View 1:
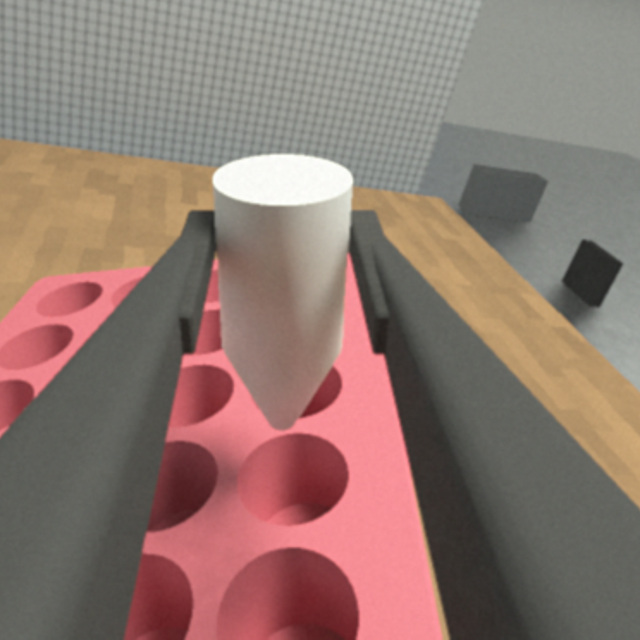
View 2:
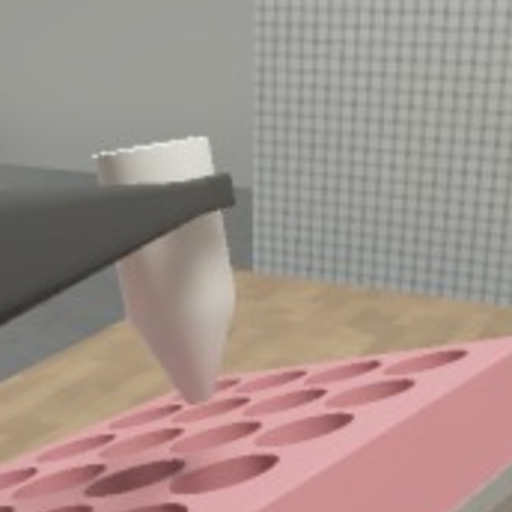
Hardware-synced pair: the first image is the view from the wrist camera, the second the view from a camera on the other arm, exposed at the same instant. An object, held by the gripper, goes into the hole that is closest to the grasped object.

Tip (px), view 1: [281, 420]
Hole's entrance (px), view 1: [292, 475]
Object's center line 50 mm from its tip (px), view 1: [282, 243]
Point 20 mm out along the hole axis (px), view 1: [282, 418]
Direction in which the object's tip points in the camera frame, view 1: [0.00, 0.90, 0.44]
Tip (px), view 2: [199, 400]
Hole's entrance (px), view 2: [224, 473]
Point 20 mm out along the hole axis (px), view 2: [204, 401]
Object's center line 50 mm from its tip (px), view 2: [162, 208]
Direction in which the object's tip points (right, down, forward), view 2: [0.16, 0.95, 0.26]
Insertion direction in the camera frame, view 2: [0.26, 0.95, 0.15]
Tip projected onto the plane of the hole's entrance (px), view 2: [220, 475]
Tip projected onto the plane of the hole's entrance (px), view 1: [292, 479]
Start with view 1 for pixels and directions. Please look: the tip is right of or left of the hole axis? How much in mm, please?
0 mm
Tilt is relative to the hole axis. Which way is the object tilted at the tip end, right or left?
Left
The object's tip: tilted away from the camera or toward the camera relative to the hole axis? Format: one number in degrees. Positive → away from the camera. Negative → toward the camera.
3
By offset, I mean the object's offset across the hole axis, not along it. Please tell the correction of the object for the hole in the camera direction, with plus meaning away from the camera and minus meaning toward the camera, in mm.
+1 mm
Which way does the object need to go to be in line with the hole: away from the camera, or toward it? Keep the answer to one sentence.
It needs to go away from the camera.
